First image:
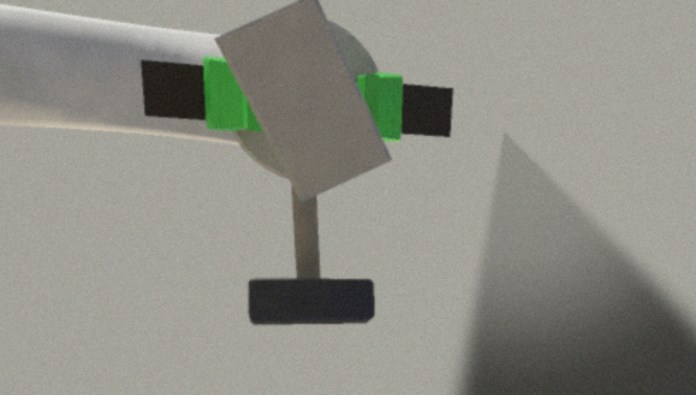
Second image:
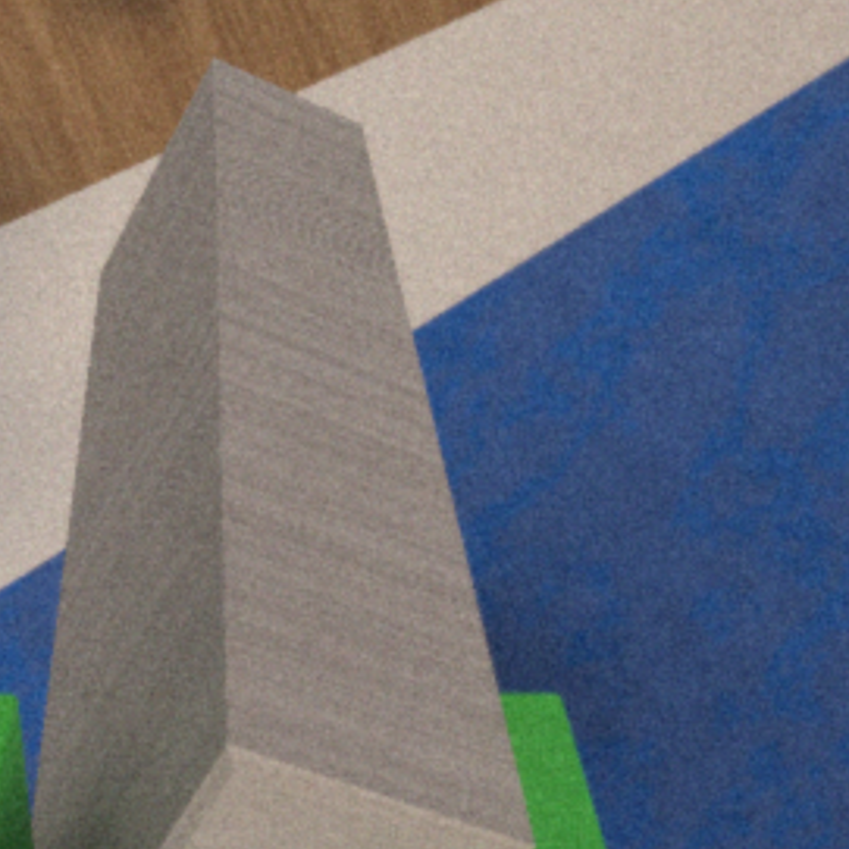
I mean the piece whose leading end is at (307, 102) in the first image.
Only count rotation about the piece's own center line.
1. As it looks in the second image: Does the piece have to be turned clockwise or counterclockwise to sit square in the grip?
counterclockwise
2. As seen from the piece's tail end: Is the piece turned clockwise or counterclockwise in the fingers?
clockwise
